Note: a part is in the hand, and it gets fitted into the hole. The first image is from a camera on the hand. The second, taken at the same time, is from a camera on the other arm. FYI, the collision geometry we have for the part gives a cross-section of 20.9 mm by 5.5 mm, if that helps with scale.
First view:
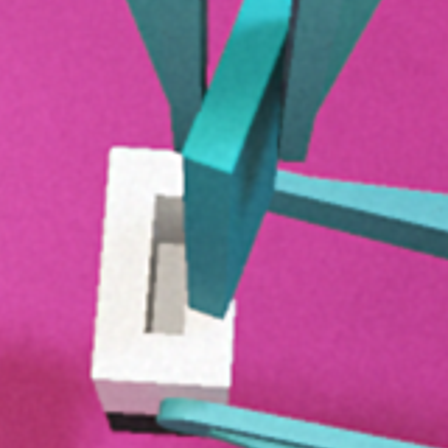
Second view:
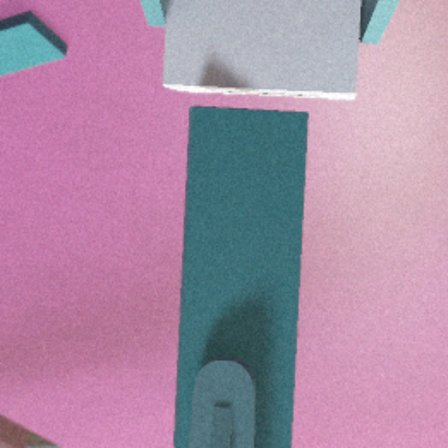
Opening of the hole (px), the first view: (169, 264)
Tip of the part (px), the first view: (231, 250)
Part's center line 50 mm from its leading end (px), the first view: (238, 118)
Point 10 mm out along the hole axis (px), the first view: (167, 243)
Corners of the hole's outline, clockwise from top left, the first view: (153, 193), (194, 195), (184, 336), (143, 333)
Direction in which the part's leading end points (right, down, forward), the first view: [-0.05, 0.24, 0.97]
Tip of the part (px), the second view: (249, 108)
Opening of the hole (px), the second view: (263, 93)
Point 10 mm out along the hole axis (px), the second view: (261, 146)
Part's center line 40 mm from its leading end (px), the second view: (238, 329)
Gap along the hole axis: 3 mm
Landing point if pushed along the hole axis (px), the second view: (249, 91)
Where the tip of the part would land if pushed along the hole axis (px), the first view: (231, 256)
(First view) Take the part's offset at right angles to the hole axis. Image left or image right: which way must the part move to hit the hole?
Image left
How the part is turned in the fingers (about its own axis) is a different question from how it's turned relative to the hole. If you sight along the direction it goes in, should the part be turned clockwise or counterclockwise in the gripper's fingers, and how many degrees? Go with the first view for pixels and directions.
Counterclockwise, 17 degrees
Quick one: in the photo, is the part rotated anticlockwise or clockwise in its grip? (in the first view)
It's rotated clockwise in its grip.
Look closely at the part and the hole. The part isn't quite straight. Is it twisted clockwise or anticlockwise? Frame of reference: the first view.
clockwise
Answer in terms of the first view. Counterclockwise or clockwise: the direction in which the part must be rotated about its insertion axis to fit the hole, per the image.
counterclockwise
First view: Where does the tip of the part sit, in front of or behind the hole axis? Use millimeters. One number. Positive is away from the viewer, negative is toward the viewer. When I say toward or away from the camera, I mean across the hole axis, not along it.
1
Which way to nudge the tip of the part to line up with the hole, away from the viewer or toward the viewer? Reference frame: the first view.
Toward
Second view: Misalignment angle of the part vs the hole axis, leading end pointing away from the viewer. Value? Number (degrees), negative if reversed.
0
